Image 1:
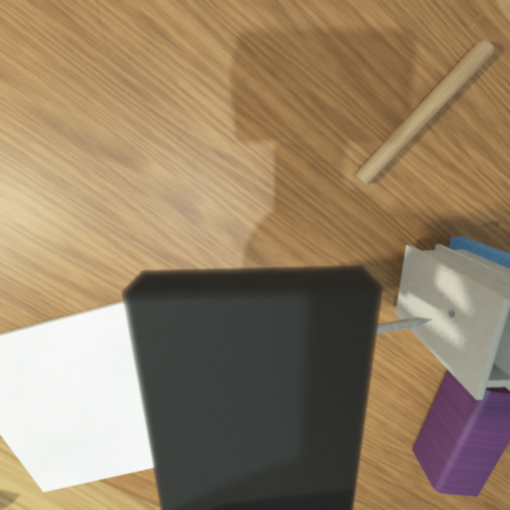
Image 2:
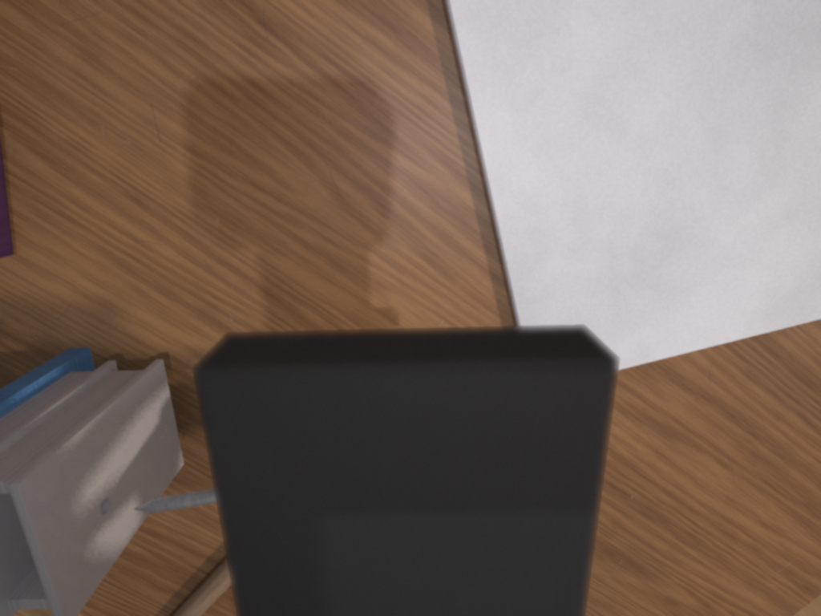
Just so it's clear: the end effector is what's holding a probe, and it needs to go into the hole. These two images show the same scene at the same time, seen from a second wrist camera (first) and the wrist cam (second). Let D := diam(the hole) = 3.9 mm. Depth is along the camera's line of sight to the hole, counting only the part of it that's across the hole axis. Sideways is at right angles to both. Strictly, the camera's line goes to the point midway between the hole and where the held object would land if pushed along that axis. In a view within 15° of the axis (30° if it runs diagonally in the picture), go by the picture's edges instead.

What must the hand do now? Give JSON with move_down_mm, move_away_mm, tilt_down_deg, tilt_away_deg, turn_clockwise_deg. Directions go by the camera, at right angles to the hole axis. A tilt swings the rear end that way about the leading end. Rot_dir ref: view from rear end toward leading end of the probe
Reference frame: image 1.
{"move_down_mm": -2.3, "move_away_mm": 1.6, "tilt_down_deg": -9, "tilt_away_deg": -5, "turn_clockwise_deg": 0}
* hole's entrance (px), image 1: (451, 312)
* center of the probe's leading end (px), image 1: (431, 319)
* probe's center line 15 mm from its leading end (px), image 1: (392, 326)
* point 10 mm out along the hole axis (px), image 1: (425, 313)
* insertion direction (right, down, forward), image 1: [1.00, -0.02, 0.01]
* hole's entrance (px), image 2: (105, 506)
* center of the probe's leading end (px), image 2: (135, 509)
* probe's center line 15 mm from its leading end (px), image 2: (193, 499)
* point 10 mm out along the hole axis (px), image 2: (145, 505)
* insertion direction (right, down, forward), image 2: [-1.00, 0.02, -0.01]
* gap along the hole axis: 9 mm
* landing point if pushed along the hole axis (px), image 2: (98, 509)
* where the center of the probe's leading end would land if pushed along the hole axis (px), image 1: (455, 318)
